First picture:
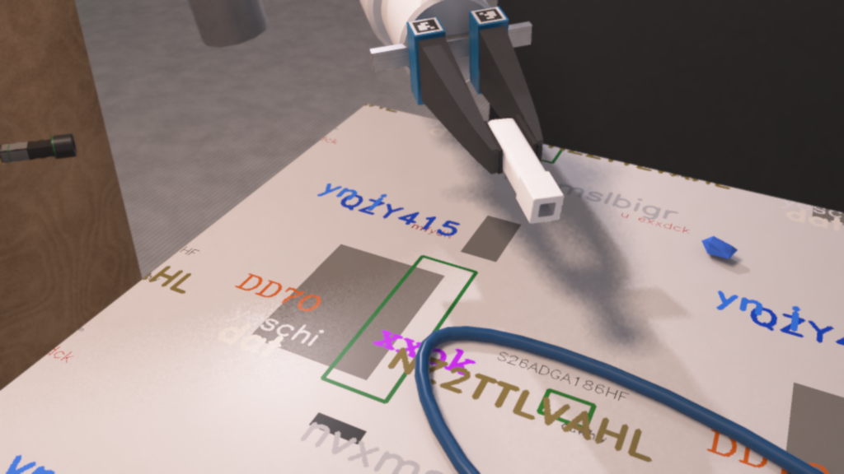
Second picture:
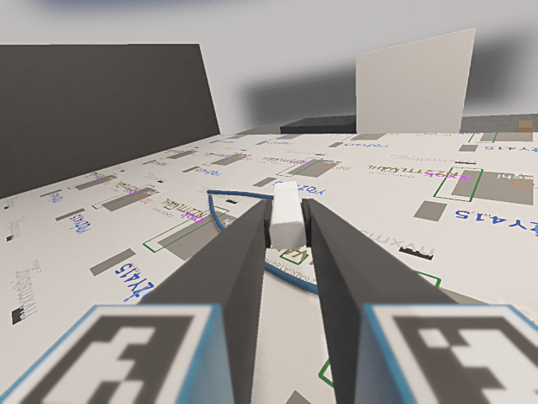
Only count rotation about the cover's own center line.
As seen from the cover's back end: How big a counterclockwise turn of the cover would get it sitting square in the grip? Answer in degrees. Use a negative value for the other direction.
-6

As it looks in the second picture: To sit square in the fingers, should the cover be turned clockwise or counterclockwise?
Clockwise
